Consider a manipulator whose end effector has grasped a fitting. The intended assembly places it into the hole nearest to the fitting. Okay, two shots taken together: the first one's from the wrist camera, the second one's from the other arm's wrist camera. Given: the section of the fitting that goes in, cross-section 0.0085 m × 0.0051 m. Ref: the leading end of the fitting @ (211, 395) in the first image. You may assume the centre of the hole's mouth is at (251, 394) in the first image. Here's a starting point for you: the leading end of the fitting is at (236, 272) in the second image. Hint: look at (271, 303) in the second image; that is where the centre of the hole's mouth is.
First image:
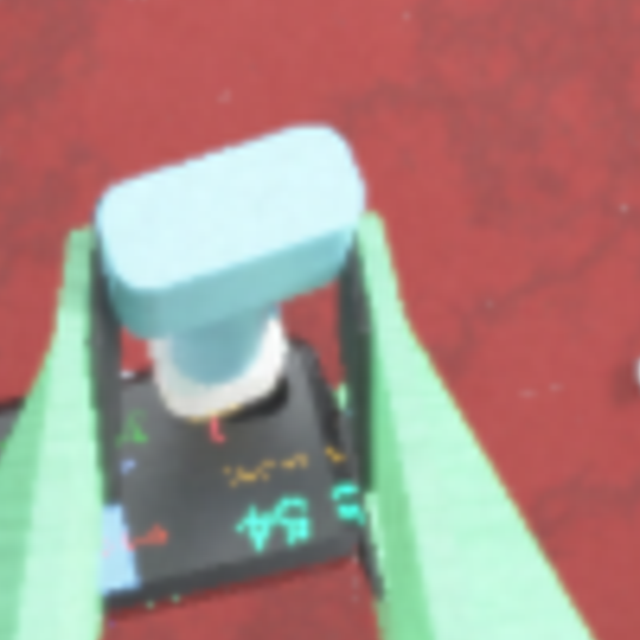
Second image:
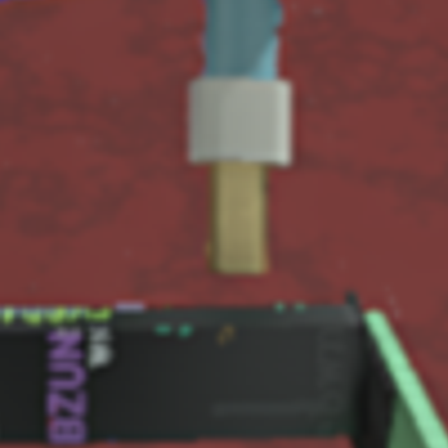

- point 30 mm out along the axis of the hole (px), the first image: (250, 338)
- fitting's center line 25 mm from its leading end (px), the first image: (216, 346)
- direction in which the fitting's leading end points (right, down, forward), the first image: [-0.05, 0.36, 0.93]
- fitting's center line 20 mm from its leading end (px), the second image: (239, 132)
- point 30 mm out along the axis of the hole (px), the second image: (266, 94)
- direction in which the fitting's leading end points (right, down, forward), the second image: [-0.03, 1.00, -0.03]
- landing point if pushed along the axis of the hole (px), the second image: (236, 304)
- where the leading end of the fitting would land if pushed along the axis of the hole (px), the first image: (212, 403)

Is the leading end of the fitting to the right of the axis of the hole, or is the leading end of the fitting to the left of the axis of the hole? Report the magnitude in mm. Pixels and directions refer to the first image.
left, 4.9 mm

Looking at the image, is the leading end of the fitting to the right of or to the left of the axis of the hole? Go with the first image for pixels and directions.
left

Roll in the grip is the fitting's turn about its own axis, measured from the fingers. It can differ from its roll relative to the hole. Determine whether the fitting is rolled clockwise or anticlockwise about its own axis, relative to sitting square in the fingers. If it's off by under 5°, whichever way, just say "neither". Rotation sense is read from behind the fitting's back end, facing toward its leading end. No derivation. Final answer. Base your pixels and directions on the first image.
anticlockwise

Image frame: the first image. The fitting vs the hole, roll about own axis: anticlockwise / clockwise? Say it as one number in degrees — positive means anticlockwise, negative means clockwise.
6

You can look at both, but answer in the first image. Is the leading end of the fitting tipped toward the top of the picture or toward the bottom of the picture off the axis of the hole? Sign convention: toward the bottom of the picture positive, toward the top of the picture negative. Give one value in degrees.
1

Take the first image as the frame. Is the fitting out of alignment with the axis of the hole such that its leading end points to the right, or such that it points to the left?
left

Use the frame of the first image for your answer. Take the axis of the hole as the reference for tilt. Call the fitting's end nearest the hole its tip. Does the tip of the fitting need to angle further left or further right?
Further right

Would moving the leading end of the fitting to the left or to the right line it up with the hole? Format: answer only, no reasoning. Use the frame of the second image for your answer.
right

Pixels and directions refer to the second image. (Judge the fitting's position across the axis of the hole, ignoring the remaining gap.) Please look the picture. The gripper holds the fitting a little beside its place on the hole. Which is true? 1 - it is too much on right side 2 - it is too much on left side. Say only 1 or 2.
2
